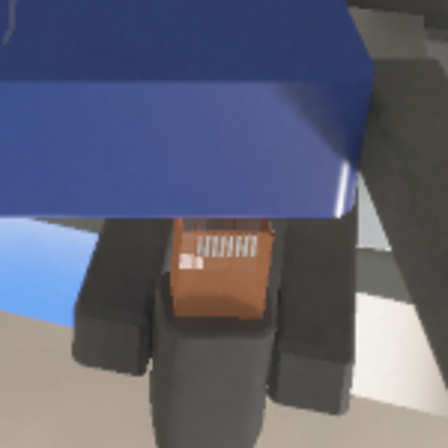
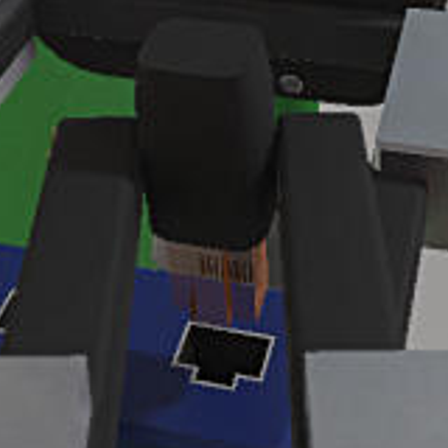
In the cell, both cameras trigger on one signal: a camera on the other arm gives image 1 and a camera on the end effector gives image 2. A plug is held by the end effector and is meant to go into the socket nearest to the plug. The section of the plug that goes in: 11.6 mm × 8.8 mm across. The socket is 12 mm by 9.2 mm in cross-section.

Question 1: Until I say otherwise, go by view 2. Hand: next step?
It's lined up and straight, so slide it straight in.
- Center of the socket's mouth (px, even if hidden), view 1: (229, 149)
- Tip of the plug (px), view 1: (224, 214)
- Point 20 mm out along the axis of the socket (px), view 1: (217, 269)
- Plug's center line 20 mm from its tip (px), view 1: (212, 327)
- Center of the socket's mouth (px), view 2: (223, 350)
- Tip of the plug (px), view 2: (221, 297)
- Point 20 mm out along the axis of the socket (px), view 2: (215, 246)
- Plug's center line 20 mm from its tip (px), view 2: (211, 185)
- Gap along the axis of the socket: 10.5 mm
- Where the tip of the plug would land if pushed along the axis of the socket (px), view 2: (225, 350)
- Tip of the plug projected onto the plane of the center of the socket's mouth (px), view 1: (230, 149)
